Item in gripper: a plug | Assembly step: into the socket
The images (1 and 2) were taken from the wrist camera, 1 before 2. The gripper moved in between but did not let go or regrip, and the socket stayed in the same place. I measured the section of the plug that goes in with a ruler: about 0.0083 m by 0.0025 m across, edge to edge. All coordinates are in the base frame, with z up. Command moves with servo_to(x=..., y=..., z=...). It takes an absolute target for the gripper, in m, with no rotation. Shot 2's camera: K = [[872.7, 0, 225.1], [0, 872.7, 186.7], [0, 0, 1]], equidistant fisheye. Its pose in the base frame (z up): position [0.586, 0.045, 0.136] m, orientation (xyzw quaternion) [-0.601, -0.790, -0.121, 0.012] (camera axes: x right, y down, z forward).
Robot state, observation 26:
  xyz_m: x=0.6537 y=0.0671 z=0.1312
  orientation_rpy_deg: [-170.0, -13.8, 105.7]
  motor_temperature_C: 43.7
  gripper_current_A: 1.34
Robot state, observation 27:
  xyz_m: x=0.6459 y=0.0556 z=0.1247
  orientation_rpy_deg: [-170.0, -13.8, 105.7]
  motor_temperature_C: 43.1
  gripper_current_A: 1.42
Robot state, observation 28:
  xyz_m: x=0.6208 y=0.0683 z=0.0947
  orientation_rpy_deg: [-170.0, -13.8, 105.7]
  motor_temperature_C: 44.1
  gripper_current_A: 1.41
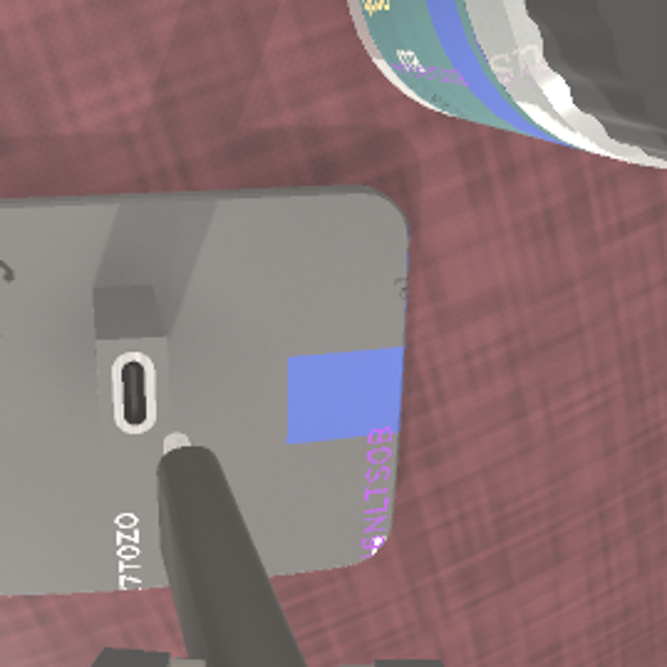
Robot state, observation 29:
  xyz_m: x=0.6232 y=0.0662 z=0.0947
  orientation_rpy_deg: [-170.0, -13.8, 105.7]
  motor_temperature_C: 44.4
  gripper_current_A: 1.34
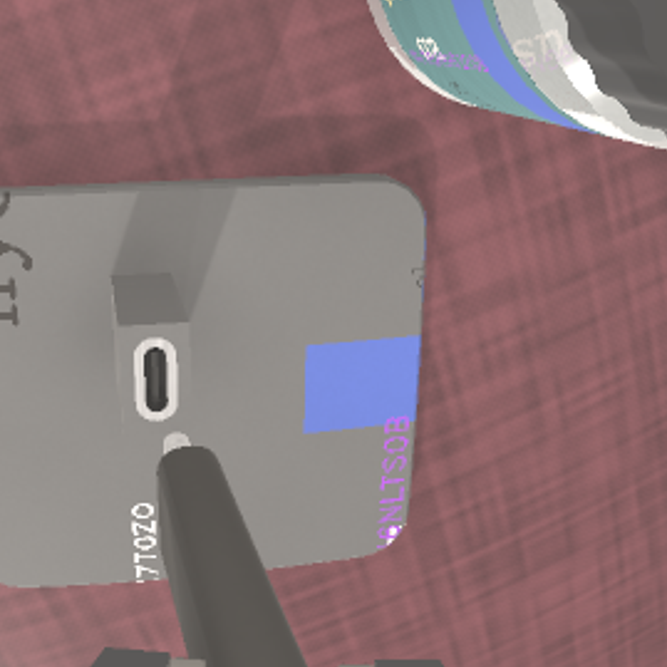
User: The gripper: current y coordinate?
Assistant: 0.0662
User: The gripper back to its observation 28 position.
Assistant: servo_to(x=0.6208, y=0.0683, z=0.0947)
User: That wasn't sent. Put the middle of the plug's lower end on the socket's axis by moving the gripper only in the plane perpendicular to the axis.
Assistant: servo_to(x=0.6232, y=0.0662, z=0.0947)
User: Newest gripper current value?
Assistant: 1.34 A
